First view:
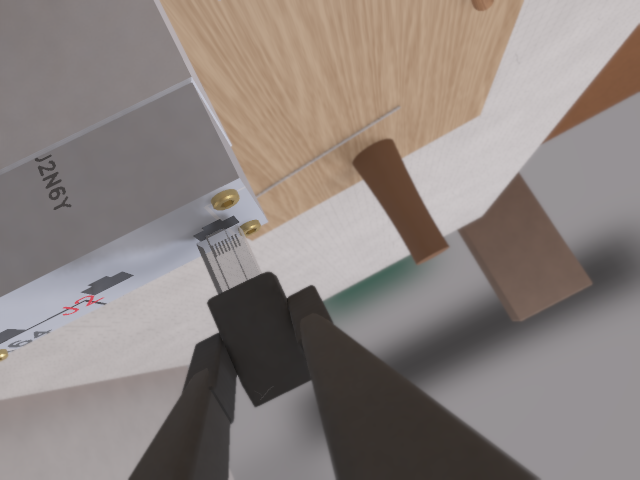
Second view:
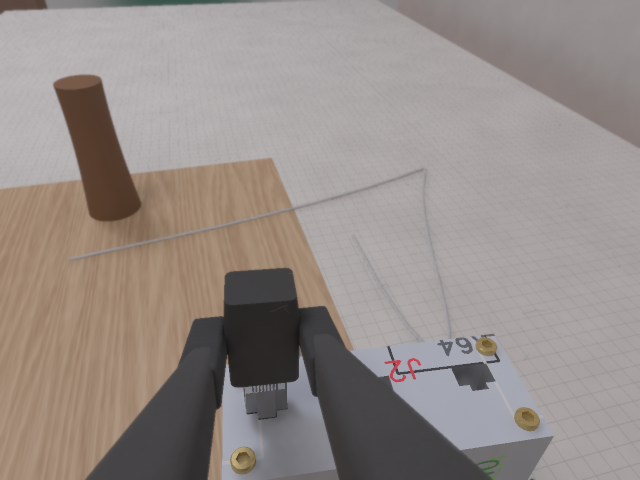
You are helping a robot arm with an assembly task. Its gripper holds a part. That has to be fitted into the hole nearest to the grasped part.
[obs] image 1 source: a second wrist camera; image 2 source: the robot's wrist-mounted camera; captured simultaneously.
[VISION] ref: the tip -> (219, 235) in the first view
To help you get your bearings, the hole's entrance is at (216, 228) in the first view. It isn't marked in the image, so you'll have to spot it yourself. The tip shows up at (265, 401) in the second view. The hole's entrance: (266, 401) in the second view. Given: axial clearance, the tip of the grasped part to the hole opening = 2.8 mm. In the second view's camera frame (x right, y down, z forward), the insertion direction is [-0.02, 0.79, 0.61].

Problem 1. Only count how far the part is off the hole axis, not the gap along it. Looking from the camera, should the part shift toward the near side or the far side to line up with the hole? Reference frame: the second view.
Far side
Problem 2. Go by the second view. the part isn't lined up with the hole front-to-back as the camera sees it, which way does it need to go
back, away from the camera
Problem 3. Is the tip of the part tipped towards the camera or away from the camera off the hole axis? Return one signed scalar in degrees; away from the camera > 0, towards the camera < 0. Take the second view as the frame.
-3
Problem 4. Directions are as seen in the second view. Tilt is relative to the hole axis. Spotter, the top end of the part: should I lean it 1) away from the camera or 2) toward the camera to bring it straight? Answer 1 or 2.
2
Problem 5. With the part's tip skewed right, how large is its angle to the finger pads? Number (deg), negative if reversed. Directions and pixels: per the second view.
-1
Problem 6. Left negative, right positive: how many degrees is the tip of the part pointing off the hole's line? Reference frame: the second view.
-2°
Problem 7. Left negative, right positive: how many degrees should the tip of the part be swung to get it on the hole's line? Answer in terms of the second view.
2°
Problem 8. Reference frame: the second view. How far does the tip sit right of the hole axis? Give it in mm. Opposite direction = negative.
-0.2
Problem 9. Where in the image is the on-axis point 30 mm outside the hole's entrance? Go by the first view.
(264, 329)
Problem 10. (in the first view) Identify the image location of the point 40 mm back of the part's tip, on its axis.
(282, 377)
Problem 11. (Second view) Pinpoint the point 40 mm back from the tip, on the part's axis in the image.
(260, 295)
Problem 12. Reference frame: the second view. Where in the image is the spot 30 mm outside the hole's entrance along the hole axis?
(260, 332)
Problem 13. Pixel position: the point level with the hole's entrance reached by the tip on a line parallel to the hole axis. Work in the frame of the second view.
(266, 407)
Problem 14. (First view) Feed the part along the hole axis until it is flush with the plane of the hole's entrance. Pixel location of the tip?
(215, 226)
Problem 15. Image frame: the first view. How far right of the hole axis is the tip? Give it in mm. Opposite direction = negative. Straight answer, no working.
-0.1
